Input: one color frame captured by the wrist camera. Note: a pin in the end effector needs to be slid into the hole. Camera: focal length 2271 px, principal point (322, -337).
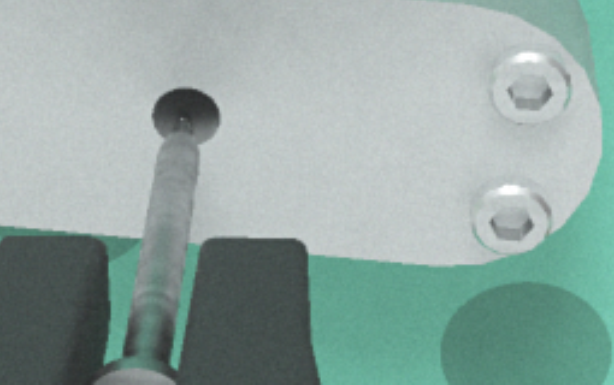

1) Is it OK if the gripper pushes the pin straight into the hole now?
Yes. It's lined up and straight, so guide it straight in.
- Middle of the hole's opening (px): (186, 117)
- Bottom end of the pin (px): (184, 120)
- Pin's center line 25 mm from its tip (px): (145, 365)
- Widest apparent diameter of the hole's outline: 68 px
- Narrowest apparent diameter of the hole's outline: 58 px
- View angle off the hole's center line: 33°
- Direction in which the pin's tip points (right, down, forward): [0.03, -0.36, 0.93]

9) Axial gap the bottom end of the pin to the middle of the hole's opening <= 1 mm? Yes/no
Yes
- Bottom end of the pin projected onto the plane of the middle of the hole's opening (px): (185, 118)
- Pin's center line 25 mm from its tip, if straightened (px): (145, 364)
